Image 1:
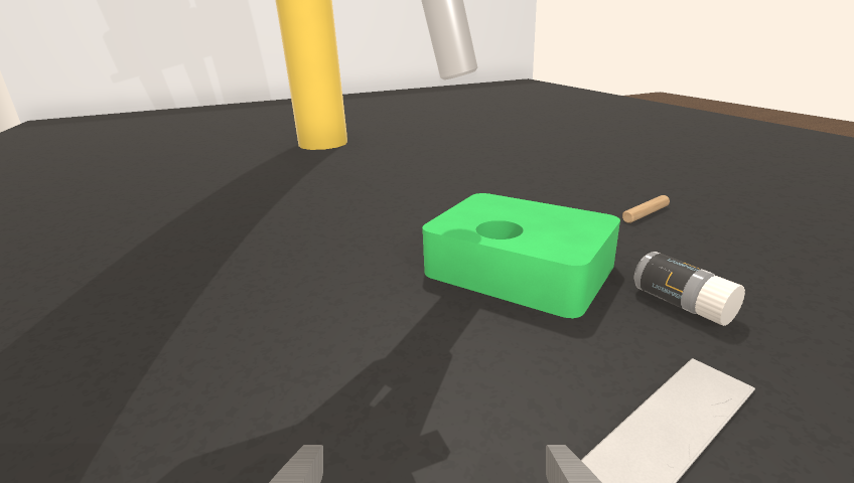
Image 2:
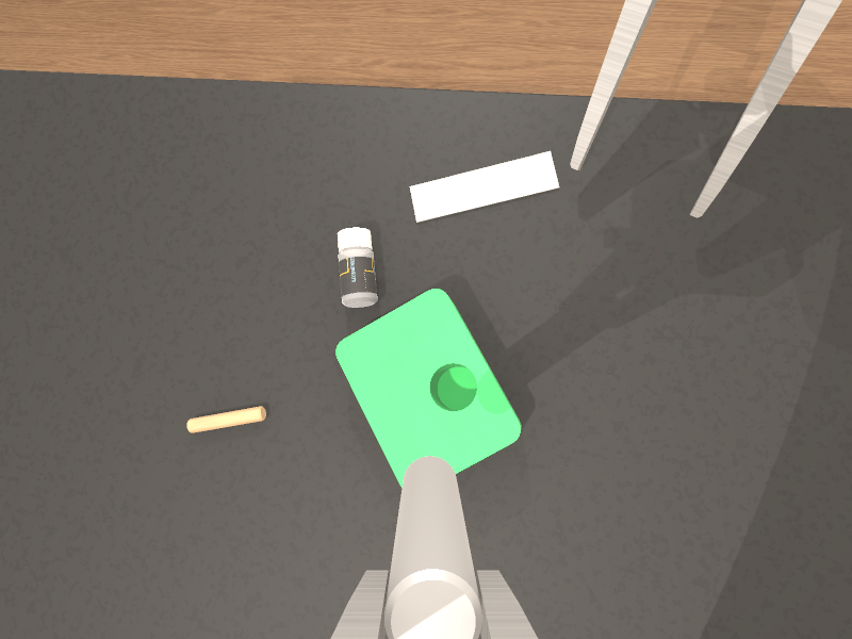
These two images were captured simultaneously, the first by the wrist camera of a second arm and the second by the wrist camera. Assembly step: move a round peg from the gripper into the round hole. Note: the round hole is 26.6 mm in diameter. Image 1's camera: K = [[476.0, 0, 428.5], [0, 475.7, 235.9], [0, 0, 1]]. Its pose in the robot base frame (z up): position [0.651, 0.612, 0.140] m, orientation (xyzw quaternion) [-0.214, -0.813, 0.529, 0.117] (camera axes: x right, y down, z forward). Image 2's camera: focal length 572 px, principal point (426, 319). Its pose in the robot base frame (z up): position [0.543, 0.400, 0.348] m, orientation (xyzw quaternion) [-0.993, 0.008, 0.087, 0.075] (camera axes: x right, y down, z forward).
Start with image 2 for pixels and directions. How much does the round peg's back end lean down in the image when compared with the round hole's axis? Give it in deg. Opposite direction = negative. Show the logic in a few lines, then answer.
Tip at (429, 481)
50 mm back along its center line: (431, 525)
If it were straight, that would be at (404, 501)
The difference has a component of 24.2 px down in the image
At about 3.23 px/mm, that's 24.2 / 3.23 = 7.5 mm
Its back end leans asin(7.5 / 50) = 9° that way, so its tip points up in the image
Answer: 9

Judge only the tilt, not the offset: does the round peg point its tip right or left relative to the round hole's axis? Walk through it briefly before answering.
Tip at (429, 481)
50 mm back along its center line: (431, 525)
If it were straight, that would be at (404, 501)
The difference has a component of 26.2 px right
At about 3.05 px/mm, that's 26.2 / 3.05 = 8.6 mm
Its back end leans asin(8.6 / 50) = 10° that way, so its tip points left
Answer: left

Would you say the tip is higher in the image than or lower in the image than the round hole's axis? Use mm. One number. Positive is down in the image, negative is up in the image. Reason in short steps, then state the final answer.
Tip at (429, 481), round hole at (453, 387)
Gap along the axis ≈ 80.6 mm
Pushed straight in, it lands at (454, 462)
Its miss has a component of 75.6 px down in the image
Scale that way ≈ 1.84 px/mm
Offset = 75.6 / 1.84 = 41.1 mm
Answer: 41.1
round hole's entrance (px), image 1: (499, 229)
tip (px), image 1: (459, 75)
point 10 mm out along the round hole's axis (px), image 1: (499, 213)
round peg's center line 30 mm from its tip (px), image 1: (446, 19)
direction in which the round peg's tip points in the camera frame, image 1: [0.26, 0.90, 0.35]
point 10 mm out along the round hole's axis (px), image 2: (450, 386)
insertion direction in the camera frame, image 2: [0.17, 0.15, 0.97]
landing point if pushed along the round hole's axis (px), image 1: (460, 208)
